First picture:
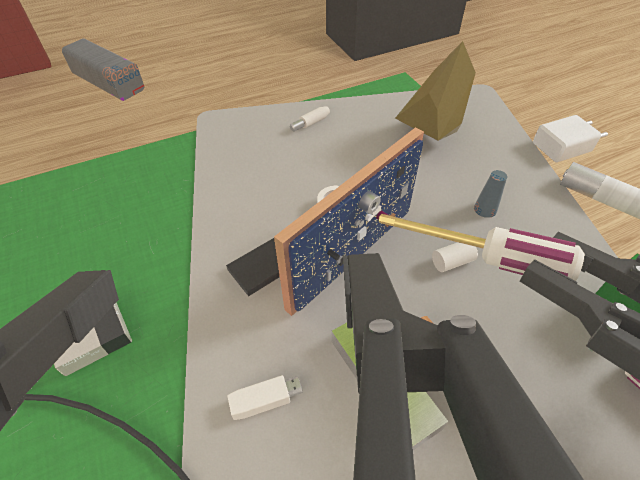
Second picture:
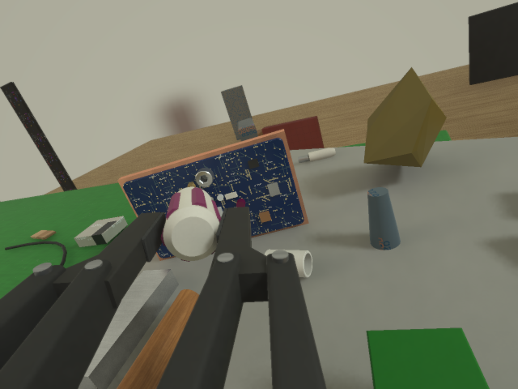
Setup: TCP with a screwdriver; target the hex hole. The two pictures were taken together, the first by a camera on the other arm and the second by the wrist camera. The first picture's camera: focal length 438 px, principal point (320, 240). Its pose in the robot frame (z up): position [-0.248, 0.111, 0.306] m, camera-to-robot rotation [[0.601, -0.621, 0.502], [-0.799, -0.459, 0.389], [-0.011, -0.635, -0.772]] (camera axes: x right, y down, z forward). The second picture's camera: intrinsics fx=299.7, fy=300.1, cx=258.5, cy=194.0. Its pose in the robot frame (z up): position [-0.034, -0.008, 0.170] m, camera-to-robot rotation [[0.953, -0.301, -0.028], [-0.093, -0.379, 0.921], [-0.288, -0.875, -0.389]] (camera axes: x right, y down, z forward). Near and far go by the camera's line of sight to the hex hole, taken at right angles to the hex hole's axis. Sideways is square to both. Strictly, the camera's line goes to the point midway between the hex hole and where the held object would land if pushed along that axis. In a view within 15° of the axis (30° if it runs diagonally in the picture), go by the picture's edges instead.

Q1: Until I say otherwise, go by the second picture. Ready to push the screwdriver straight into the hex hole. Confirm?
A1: Not yet. Swing the screwdriver's rear end 5 degrees left and 18 degrees farther from the camera, pivoting on its tip. Twist it 12 degrees counterclockwise, as seen from its rear end. Move the screwdriver 5.7 mm right and 4.3 mm closer to the camera. Then slide it straight in.
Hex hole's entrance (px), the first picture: (374, 205)
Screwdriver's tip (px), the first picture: (380, 218)
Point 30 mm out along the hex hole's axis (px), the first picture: (413, 230)
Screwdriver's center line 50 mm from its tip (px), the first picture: (463, 238)
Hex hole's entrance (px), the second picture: (203, 179)
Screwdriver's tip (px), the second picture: (191, 185)
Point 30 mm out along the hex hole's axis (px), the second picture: (195, 196)
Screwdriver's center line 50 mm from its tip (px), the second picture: (191, 200)
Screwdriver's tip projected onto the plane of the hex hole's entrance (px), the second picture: (194, 180)
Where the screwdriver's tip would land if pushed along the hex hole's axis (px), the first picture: (367, 210)
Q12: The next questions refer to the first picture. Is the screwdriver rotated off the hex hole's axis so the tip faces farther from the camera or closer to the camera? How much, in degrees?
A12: Closer, 4 degrees
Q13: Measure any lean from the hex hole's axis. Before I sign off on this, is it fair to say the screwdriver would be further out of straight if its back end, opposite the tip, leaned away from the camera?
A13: Yes
